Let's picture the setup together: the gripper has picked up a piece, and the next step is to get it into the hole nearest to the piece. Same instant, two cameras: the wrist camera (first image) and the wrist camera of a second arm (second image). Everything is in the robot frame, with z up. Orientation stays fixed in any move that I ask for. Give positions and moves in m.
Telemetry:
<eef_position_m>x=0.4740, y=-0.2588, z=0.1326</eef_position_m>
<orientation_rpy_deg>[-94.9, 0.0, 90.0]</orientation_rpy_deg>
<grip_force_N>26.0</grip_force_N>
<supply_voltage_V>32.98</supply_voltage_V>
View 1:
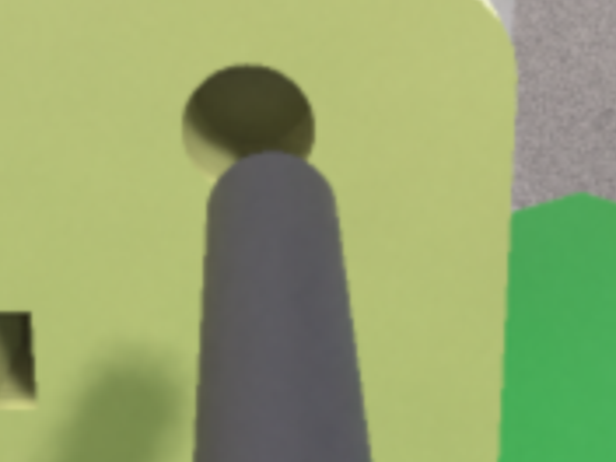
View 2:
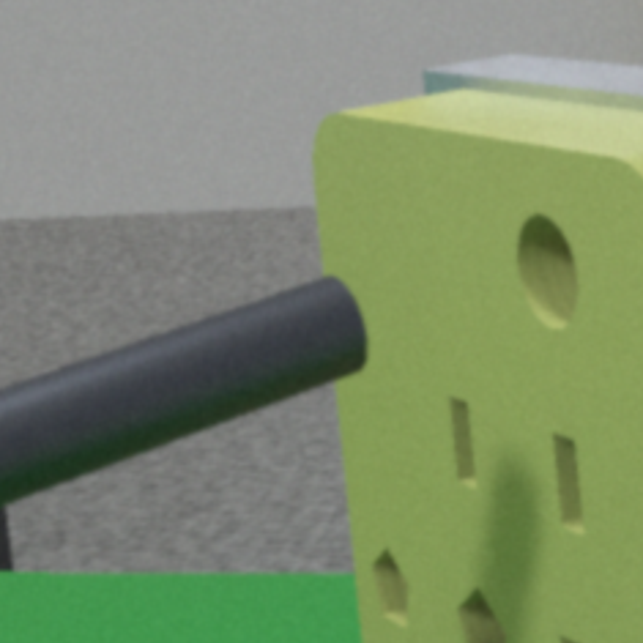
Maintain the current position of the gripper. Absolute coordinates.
x=0.4740, y=-0.2588, z=0.1326
